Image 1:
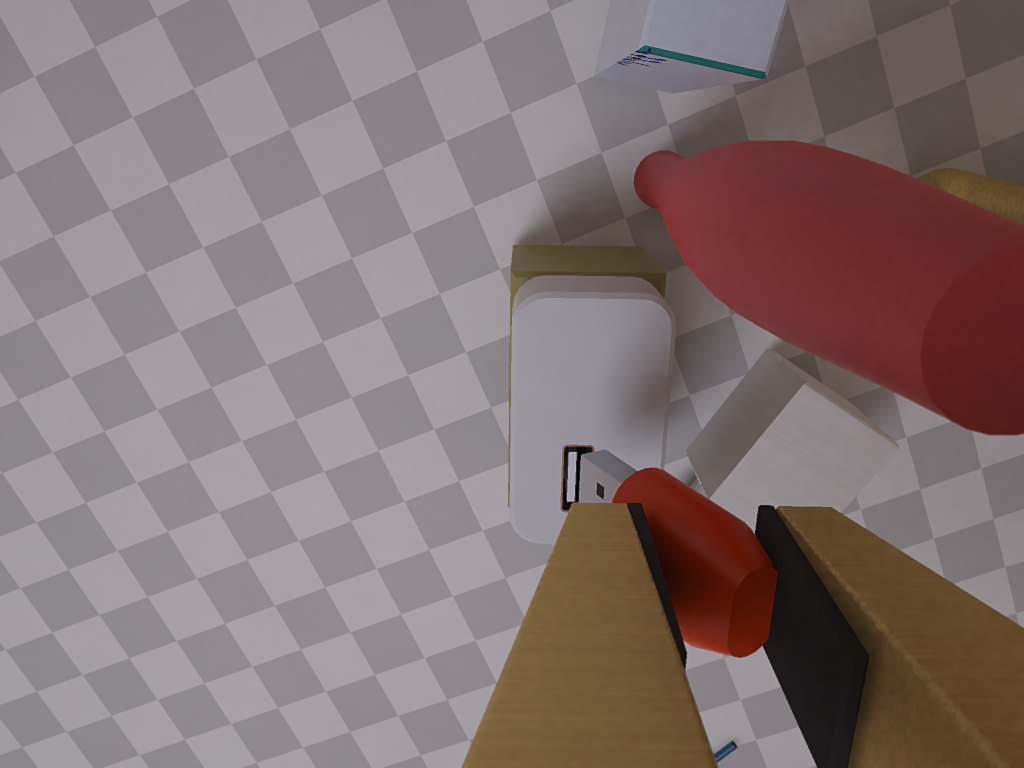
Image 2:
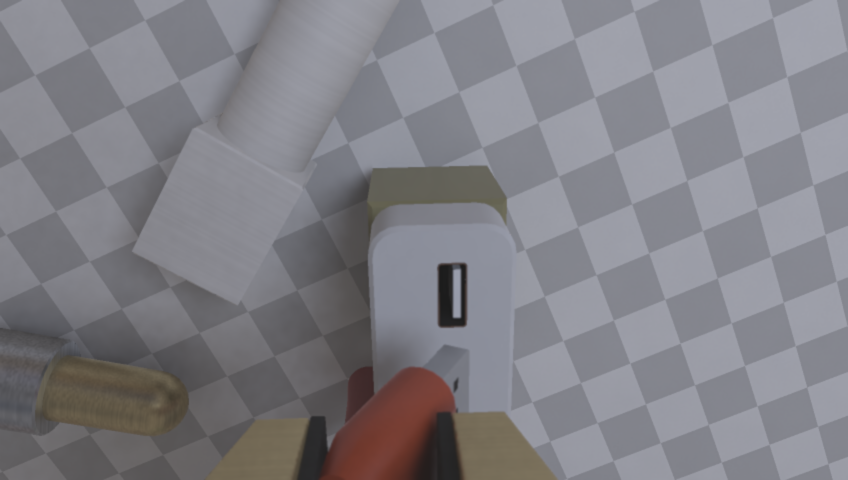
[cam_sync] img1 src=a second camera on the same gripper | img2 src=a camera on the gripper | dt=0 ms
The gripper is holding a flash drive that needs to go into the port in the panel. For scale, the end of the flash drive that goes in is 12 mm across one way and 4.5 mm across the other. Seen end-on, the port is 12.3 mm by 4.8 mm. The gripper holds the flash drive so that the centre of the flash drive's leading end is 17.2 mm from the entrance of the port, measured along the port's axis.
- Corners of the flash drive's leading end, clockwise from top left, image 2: (443, 343), (470, 349), (469, 414), (444, 408)
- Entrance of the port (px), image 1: (577, 479)
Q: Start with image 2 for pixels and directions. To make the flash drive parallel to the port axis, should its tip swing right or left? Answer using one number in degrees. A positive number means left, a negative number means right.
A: 28
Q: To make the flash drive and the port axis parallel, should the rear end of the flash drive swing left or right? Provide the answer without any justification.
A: Right
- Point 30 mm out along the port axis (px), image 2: (470, 384)
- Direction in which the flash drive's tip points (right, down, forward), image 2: [0.44, -0.29, 0.85]
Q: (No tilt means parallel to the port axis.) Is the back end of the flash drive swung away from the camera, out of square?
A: No
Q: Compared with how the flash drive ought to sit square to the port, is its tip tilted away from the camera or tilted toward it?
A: Away from the camera
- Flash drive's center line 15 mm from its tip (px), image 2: (415, 429)
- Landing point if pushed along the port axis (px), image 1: (582, 442)
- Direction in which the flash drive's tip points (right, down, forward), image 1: [-0.46, -0.30, 0.84]
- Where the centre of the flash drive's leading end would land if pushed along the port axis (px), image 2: (448, 330)
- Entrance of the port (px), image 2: (452, 295)
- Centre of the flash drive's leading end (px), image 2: (456, 379)
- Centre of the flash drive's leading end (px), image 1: (591, 487)
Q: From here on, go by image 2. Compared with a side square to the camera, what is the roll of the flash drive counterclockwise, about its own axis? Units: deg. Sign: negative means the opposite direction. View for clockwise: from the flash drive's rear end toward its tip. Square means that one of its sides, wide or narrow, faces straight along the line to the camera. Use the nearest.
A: 33
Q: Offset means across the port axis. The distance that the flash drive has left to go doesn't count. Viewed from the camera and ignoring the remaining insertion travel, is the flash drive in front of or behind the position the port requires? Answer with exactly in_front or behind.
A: behind
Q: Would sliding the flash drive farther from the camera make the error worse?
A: Yes
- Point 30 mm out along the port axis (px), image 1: (591, 575)
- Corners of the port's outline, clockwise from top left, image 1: (564, 446), (592, 446), (589, 510), (562, 510)
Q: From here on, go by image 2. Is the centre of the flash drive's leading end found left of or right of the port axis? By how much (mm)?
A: 1.8 mm left
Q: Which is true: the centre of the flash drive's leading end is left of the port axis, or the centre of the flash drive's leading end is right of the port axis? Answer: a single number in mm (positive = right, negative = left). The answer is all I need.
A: -1.8
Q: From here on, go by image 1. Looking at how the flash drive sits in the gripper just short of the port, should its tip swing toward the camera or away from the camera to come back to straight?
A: Its tip should swing 6° away from the camera.
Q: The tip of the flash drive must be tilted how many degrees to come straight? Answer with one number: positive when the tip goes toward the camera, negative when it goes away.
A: -6°
